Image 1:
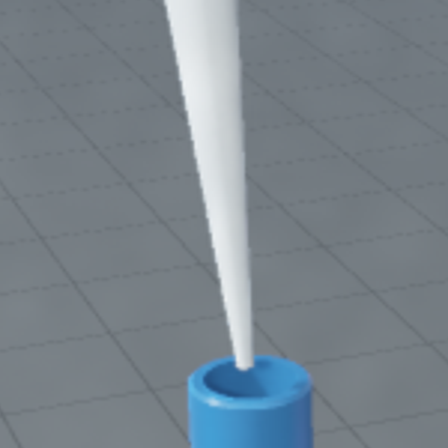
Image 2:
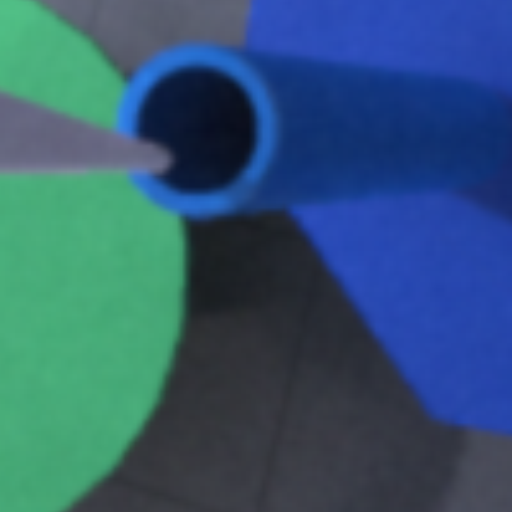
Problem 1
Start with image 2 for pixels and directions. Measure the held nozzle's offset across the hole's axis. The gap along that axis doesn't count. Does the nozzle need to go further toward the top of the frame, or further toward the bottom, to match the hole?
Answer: Further toward the top
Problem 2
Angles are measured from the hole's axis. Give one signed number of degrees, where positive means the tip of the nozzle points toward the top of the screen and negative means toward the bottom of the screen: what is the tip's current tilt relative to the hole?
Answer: -4
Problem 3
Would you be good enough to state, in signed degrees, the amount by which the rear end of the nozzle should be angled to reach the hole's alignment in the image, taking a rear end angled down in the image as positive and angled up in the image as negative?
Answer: +4°
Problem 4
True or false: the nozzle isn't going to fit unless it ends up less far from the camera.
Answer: True
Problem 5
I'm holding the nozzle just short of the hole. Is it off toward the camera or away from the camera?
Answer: It's off away from the camera.
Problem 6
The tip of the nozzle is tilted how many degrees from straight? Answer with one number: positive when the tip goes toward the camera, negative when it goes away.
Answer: +3°
